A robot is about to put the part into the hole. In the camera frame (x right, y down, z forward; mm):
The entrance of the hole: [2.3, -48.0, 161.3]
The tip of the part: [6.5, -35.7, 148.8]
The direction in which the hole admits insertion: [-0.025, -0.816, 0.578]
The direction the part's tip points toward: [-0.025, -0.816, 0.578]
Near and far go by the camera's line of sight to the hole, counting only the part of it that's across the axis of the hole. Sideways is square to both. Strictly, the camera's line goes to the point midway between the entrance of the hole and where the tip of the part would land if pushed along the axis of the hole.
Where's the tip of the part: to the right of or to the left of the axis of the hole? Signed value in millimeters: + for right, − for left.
+4.0
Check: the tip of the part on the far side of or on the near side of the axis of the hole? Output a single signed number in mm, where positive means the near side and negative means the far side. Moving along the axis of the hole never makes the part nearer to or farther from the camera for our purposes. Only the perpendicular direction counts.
+2.8
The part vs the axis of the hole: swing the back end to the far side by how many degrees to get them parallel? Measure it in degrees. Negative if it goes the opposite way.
0
